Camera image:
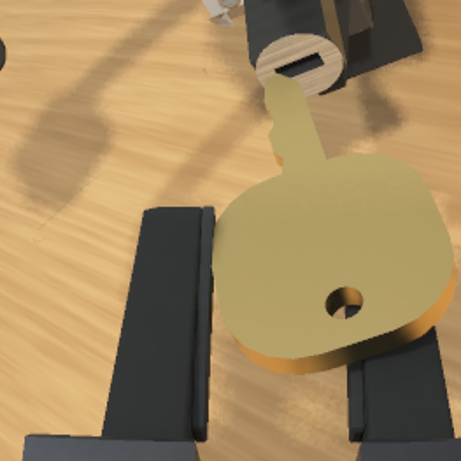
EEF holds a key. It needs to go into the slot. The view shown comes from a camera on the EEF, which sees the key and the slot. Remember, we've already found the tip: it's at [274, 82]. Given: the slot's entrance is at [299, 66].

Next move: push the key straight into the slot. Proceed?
Not yet. Tilt the key's rear end 7 degrees left and 5 degrees away from the camera, pivoting on its tip. Twist it 11 degrees counterclockwise, as seen from its rear end. Move the key 3.7 mm right and 2.5 mm away from the camera. Then slide it straight in.

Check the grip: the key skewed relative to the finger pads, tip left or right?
left

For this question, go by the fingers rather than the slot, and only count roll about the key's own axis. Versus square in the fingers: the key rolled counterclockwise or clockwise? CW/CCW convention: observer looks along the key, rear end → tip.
counterclockwise
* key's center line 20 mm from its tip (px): [307, 185]
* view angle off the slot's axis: 44 degrees
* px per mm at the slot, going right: 7.2
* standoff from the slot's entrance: 4.9 mm
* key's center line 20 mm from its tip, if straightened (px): [288, 199]
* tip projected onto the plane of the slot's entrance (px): [271, 57]
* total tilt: 9 degrees
